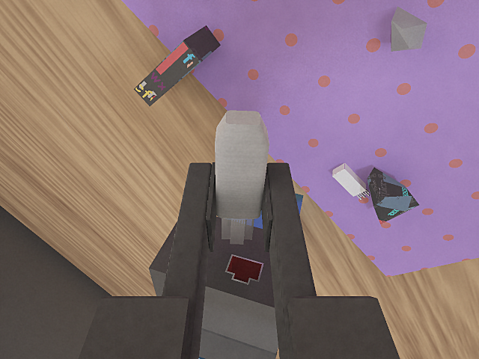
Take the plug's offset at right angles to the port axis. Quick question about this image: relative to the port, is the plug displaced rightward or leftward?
It's displaced leftward.
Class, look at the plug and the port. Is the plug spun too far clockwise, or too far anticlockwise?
anticlockwise
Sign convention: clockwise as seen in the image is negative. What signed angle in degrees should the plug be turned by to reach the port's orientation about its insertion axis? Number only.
-17
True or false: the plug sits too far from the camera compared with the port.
True
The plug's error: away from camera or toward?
Away from the camera.
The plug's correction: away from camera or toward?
Toward the camera.
